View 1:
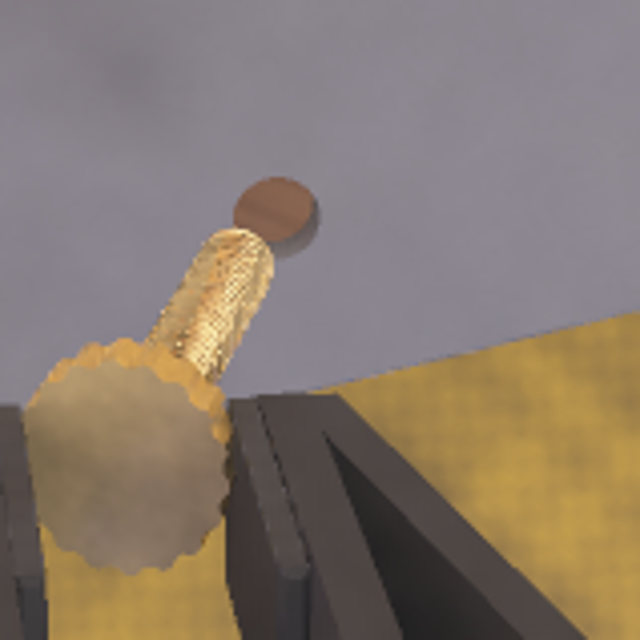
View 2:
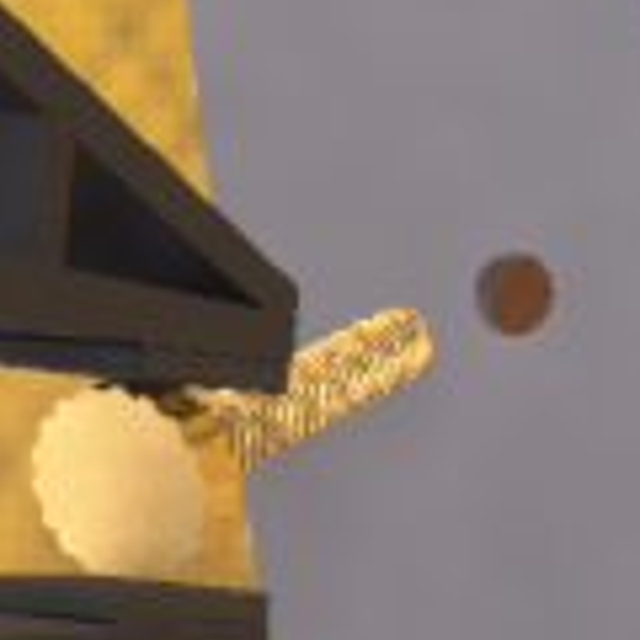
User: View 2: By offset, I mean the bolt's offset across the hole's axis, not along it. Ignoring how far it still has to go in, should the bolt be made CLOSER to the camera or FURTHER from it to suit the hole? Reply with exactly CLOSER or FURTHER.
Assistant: CLOSER
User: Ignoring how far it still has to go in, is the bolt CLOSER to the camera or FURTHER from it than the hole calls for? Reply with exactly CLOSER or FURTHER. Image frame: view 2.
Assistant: FURTHER
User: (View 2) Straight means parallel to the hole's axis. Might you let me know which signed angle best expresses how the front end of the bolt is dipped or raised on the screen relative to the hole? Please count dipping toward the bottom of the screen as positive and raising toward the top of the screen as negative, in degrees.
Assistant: -19°
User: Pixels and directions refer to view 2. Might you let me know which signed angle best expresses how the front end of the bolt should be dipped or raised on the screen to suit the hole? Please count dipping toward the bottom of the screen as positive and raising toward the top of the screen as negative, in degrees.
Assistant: +19°
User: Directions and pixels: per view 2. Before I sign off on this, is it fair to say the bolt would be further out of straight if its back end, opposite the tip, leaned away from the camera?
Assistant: Yes
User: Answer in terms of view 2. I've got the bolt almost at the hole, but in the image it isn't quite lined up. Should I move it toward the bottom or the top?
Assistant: top
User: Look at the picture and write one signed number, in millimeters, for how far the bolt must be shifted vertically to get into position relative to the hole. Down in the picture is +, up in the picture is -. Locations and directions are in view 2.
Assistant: -3.9 mm
